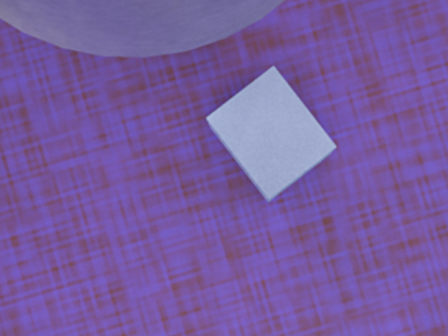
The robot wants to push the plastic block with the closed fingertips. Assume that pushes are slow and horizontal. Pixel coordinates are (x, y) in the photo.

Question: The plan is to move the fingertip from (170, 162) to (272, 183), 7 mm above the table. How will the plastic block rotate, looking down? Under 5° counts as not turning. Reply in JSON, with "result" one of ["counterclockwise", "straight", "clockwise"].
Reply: {"result": "counterclockwise"}
